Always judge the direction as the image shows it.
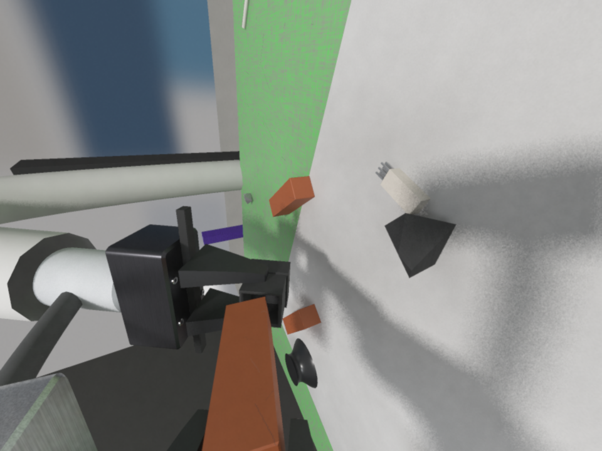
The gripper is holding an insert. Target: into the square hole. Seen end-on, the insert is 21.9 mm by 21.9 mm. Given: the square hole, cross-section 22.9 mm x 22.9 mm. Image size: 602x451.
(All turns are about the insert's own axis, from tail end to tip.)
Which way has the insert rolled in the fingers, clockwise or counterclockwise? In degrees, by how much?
Counterclockwise, 11°
